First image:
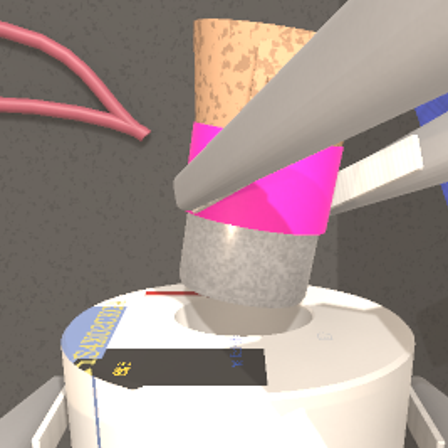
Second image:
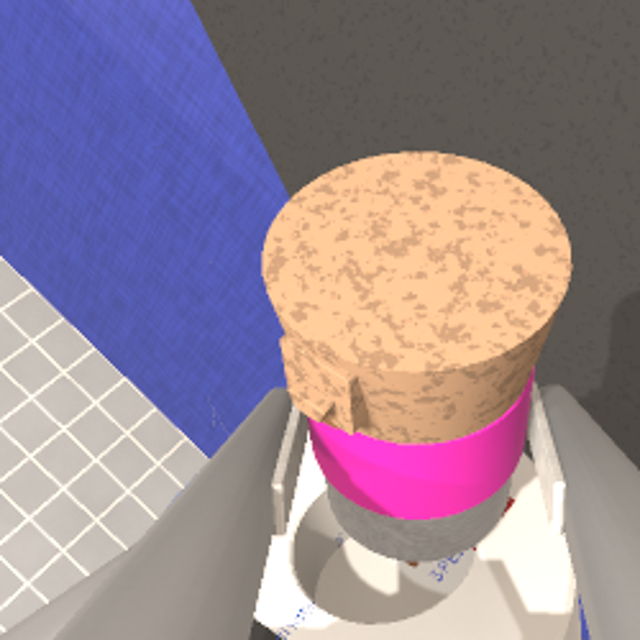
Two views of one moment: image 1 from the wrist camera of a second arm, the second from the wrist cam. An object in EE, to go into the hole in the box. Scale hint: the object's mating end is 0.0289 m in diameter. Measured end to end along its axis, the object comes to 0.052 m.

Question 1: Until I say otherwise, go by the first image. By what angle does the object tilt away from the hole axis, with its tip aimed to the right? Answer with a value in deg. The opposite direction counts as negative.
-9

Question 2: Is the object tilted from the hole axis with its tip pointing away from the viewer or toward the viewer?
Toward

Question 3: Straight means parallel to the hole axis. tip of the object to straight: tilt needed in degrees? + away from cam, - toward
+2°

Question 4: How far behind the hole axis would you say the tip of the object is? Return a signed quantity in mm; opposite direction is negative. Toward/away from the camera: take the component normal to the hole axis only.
10
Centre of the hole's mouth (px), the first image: (243, 312)
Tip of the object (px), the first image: (241, 289)
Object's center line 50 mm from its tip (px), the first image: (283, 47)
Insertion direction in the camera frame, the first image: [0.01, 0.92, 0.39]
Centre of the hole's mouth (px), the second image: (383, 537)
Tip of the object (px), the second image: (418, 485)
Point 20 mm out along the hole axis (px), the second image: (358, 458)
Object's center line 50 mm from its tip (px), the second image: (416, 261)
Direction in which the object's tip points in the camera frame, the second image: [0.01, 0.61, 0.79]
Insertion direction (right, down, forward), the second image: [0.16, 0.66, 0.73]
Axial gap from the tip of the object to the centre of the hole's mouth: 2 mm
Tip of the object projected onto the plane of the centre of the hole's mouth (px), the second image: (420, 494)
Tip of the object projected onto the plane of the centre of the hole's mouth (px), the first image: (241, 299)

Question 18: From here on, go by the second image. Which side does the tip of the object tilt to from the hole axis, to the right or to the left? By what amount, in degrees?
Left, 7 deg
